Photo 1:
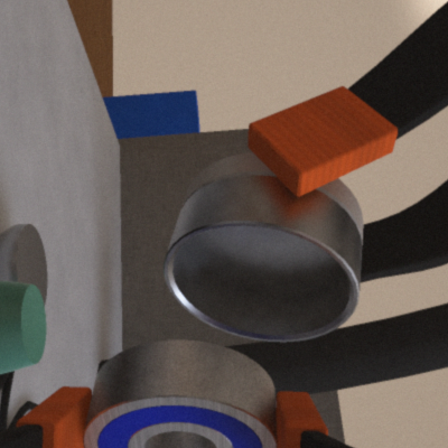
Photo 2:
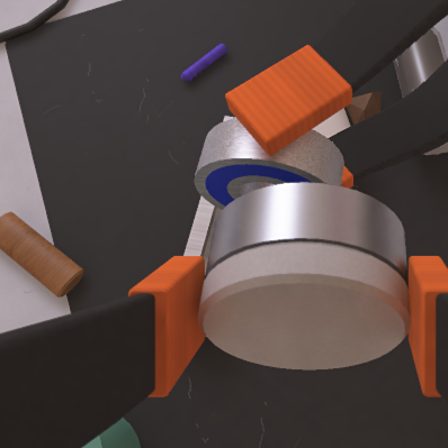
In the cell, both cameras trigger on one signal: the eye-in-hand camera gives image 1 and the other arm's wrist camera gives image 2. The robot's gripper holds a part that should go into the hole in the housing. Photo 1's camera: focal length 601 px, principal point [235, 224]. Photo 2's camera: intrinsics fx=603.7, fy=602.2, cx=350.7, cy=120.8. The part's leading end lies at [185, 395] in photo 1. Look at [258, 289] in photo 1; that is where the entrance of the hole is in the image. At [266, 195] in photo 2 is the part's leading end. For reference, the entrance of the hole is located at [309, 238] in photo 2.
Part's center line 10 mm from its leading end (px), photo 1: [181, 434]
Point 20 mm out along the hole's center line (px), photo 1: [244, 362]
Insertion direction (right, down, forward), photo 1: [0.18, -0.73, 0.66]
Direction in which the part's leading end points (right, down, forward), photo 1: [0.01, -0.66, 0.75]
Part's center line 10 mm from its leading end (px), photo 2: [273, 165]
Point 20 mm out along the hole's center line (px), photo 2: [313, 175]
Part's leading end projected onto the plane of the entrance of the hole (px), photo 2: [258, 266]
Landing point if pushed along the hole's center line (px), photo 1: [206, 313]
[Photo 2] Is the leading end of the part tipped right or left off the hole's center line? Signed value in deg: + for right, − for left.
-5
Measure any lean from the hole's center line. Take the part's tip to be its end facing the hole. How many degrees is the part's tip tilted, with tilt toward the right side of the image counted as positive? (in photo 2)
-5°
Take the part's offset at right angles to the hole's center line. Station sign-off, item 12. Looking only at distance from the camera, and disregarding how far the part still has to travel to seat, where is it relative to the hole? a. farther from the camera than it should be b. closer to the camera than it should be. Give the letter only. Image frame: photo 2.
a
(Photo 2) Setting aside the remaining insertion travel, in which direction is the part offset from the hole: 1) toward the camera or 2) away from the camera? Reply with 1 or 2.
2
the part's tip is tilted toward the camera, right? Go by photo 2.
no
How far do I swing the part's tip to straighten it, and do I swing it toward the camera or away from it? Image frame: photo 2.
10°, toward the camera
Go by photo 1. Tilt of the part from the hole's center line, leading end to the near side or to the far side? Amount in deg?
8° to the far side
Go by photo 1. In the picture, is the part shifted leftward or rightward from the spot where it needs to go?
It's shifted leftward.
